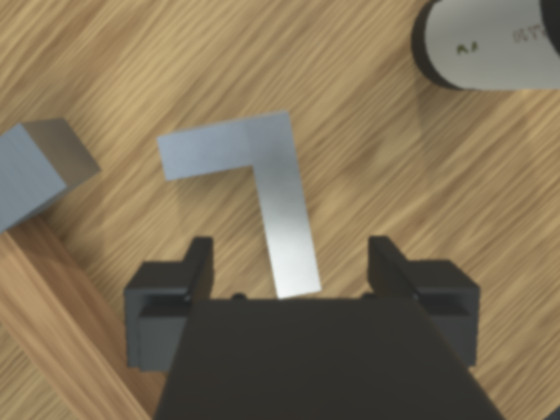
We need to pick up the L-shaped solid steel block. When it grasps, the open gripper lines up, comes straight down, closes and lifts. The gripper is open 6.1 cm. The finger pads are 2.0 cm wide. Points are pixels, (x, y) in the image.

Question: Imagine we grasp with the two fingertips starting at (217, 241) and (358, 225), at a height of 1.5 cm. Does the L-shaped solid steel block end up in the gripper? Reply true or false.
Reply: true
